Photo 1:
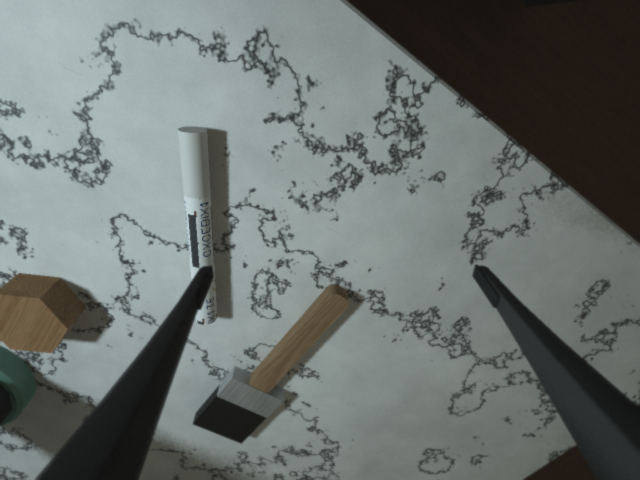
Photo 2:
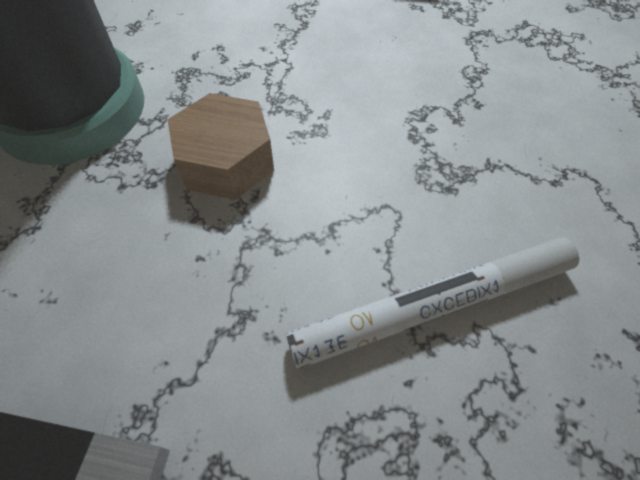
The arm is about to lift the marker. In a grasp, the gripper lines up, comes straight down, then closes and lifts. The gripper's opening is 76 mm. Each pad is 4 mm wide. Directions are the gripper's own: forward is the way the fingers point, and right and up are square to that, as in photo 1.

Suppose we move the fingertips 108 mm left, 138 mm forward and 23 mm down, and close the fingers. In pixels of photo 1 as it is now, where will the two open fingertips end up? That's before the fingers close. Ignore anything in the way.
(93, 182) and (215, 182)

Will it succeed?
Yes.
